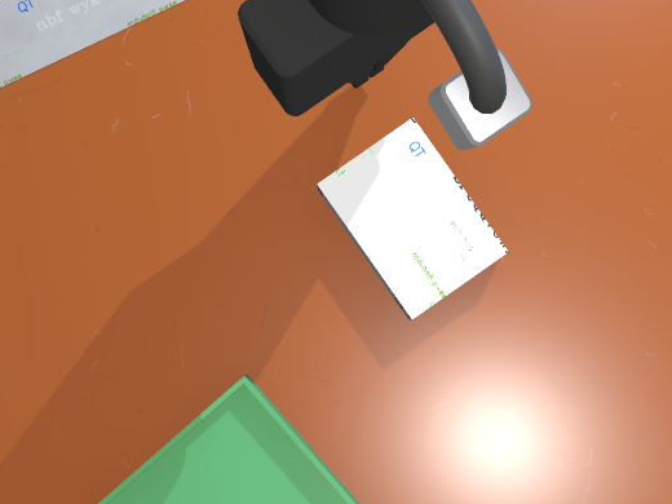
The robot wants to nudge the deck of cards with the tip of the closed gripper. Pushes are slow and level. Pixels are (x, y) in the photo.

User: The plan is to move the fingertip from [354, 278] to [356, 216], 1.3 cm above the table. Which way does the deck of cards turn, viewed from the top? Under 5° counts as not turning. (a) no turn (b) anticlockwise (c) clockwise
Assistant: c
